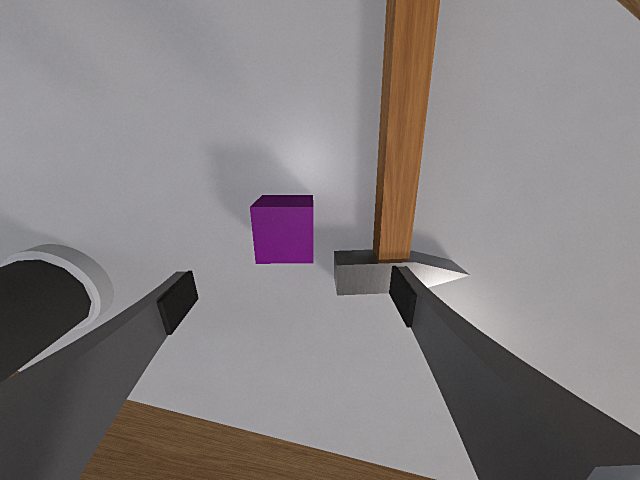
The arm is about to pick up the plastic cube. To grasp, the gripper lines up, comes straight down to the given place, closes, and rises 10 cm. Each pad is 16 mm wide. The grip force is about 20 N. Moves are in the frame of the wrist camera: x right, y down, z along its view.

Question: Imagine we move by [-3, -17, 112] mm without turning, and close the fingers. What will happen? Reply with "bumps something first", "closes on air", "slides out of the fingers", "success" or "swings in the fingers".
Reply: success
